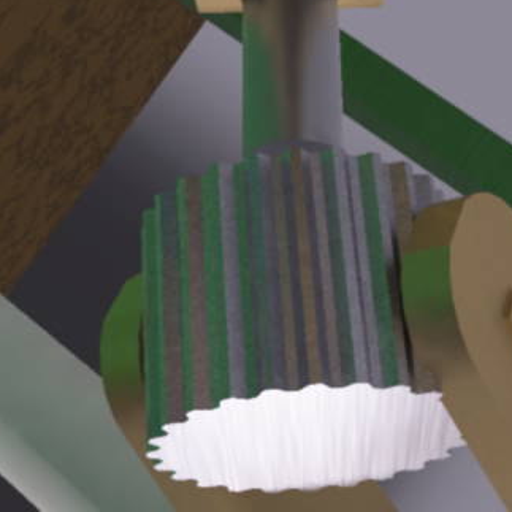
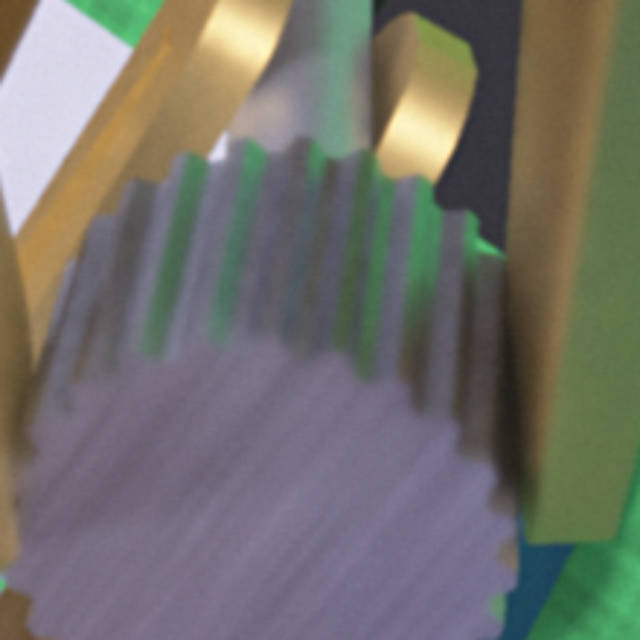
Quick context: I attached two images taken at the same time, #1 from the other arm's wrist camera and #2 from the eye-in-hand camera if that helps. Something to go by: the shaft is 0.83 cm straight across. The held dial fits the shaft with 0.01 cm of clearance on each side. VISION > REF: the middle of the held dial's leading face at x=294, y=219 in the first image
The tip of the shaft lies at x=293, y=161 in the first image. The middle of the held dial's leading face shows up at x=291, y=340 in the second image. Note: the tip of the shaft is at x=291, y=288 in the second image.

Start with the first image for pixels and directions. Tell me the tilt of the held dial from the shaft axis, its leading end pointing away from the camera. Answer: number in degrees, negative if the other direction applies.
2
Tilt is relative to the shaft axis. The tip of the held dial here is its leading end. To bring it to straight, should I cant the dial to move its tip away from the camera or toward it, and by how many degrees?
Tip toward the camera, 2°
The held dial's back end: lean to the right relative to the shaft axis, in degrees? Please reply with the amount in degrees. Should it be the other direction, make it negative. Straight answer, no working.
3
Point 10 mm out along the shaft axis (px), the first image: x=296, y=279
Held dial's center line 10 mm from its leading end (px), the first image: x=304, y=339
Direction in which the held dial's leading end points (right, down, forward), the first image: [-0.08, -0.81, 0.58]
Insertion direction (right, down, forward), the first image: [-0.02, -0.84, 0.54]
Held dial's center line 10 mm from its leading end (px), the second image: x=272, y=454
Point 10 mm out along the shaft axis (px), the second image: x=287, y=395
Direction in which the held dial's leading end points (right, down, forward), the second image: [0.09, -0.57, 0.82]
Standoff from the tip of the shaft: 5.0 mm
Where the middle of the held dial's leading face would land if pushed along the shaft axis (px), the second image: x=293, y=288
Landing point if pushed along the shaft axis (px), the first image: x=292, y=162
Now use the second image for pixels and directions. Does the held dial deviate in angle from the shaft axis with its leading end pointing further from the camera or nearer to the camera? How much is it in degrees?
0°
